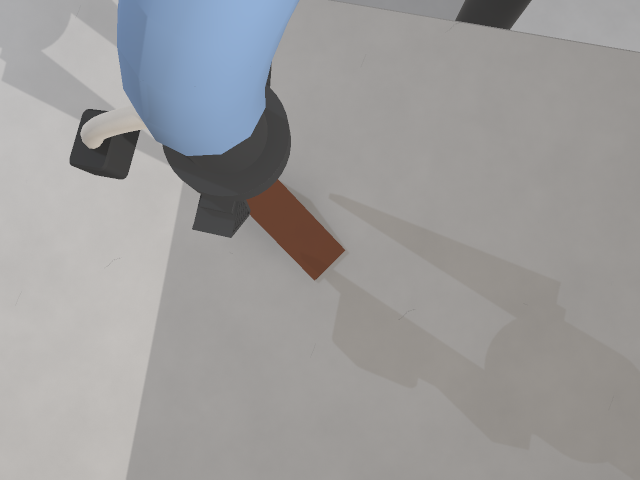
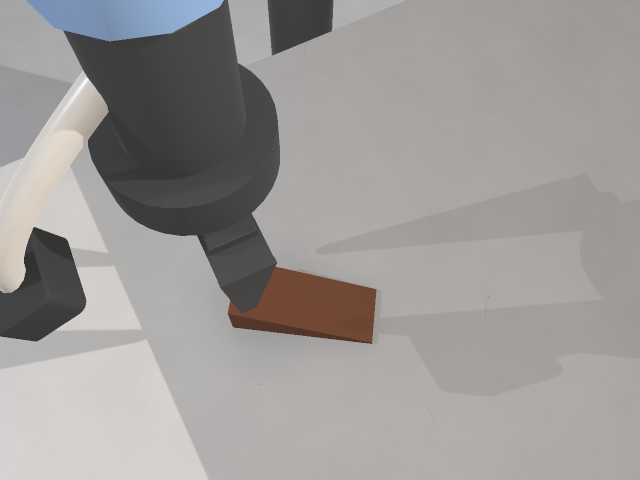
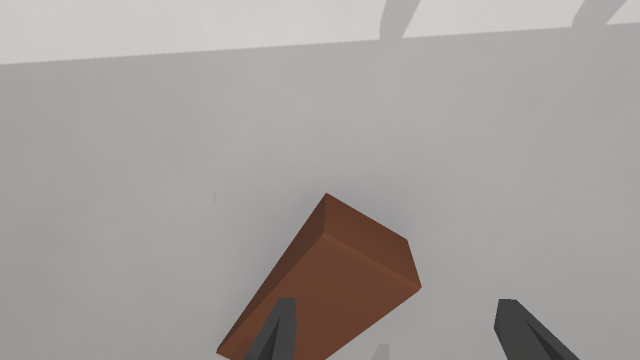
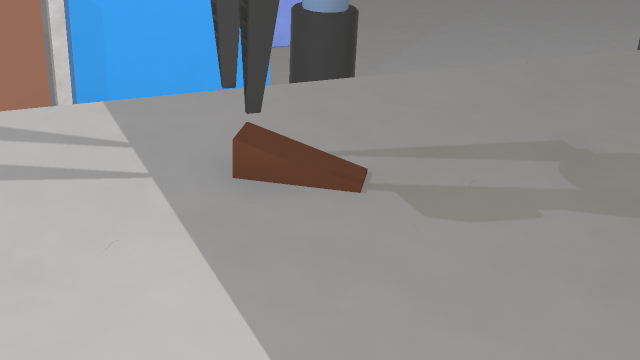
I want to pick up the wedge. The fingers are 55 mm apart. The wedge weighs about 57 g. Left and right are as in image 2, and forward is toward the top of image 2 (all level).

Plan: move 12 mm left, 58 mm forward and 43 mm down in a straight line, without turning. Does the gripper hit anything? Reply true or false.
true
